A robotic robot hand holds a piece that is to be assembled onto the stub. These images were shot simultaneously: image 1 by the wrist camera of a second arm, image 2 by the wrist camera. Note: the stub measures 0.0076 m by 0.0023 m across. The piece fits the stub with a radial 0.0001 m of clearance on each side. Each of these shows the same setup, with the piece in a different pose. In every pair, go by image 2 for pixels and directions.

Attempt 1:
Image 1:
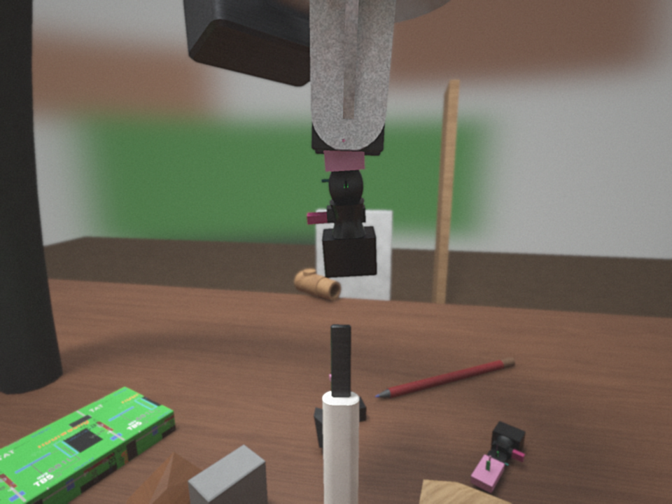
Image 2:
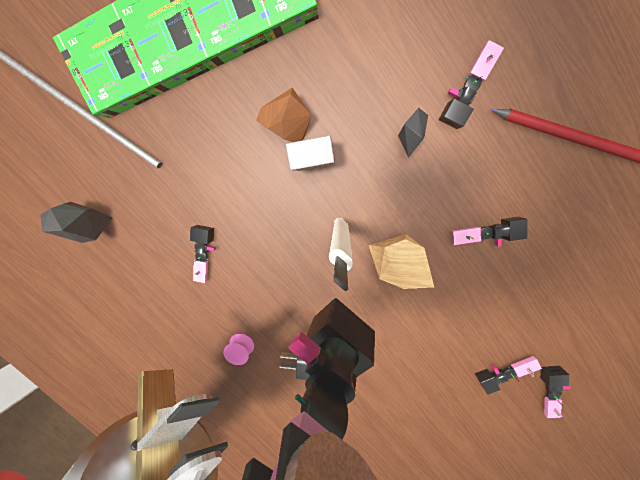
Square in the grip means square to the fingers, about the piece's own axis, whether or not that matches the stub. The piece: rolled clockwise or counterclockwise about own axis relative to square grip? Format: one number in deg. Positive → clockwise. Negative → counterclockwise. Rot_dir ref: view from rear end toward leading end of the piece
-1

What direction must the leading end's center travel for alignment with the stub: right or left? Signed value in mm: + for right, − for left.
-1

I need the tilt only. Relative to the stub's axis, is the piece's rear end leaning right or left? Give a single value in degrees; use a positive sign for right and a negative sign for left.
-8

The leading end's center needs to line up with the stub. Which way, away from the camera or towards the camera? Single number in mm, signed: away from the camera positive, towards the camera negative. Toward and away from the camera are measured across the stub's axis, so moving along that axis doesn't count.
-4

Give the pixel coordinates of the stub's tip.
(340, 285)

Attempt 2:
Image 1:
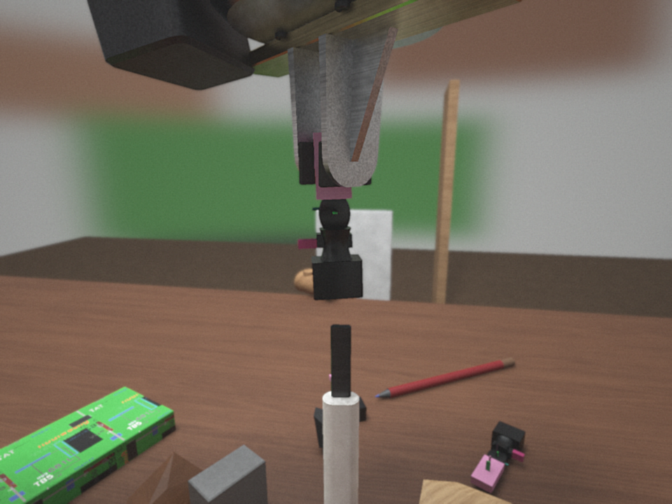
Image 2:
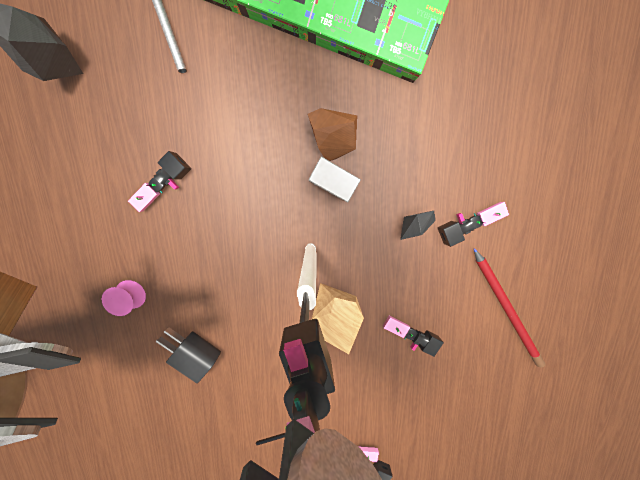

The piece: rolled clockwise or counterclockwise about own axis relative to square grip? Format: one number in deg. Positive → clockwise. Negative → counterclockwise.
32

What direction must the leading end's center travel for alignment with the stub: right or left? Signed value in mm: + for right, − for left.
-2

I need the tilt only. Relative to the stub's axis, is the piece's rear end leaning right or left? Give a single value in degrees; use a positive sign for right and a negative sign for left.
2

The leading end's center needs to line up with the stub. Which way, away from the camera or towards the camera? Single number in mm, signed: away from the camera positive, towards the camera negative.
2

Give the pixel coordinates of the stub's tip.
(303, 331)

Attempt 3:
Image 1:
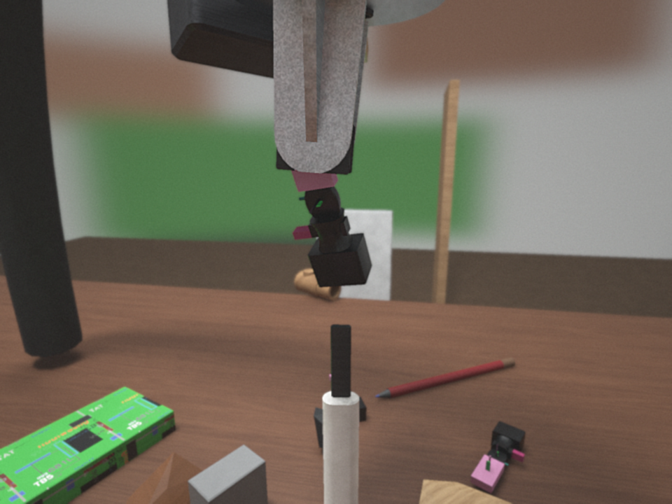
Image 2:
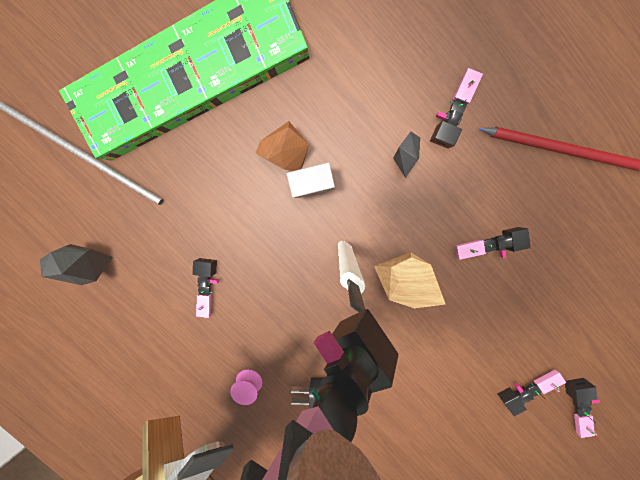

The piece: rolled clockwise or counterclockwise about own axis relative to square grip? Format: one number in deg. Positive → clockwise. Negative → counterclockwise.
14

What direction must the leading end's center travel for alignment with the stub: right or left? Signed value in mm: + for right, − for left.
-1

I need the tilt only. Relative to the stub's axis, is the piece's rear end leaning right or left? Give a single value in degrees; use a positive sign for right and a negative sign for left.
-22

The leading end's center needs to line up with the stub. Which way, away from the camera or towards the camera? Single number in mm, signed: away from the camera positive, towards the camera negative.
-1

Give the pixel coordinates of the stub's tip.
(358, 309)
